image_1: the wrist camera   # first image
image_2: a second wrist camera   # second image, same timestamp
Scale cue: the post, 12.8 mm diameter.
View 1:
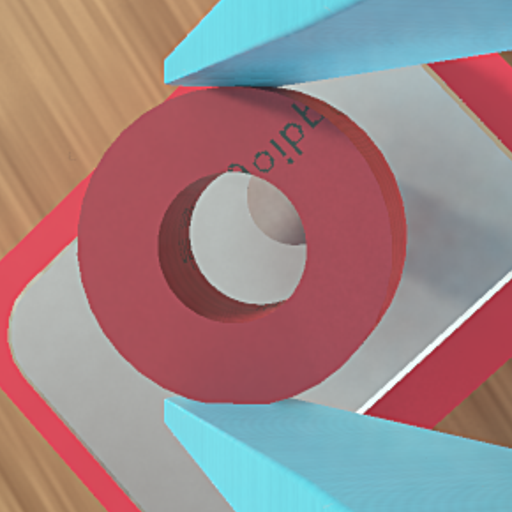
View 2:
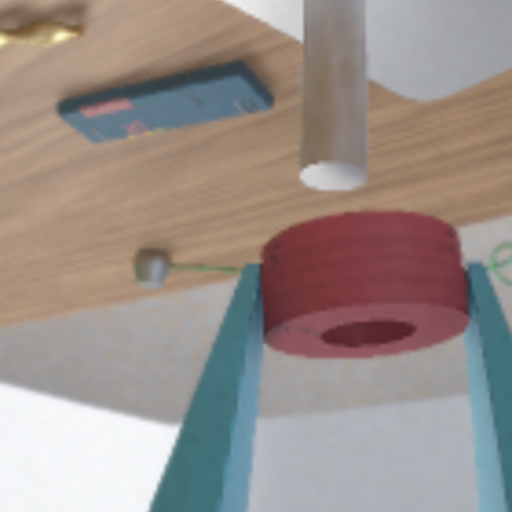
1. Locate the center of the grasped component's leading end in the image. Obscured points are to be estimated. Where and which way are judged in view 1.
(258, 234)
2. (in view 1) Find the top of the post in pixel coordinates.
(295, 196)
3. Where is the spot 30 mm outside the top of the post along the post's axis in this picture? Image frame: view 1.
(251, 193)
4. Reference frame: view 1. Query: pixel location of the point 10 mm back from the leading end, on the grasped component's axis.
(242, 242)
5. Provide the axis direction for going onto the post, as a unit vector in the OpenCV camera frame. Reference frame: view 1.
[0.21, 0.00, 0.98]
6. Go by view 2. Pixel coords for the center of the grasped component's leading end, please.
(360, 249)
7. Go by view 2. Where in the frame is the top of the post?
(334, 176)
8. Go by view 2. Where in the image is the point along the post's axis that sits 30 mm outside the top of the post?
(332, 333)
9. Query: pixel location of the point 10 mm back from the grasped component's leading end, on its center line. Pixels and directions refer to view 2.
(365, 301)
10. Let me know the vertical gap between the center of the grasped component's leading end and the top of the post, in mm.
13.5
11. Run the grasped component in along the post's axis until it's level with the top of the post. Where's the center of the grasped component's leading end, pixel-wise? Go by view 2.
(360, 181)
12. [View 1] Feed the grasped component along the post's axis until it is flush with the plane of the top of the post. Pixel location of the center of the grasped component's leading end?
(277, 233)
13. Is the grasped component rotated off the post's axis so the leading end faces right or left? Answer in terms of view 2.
Left
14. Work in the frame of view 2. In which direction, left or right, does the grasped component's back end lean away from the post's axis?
Right
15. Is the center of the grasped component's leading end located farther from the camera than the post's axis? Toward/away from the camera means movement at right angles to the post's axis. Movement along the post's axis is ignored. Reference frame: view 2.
Yes
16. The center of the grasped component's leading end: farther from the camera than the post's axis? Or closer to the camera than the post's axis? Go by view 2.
Farther
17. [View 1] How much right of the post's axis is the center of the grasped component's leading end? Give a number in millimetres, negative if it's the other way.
-2.3
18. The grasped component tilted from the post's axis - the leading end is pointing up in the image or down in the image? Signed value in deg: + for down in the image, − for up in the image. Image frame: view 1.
-5
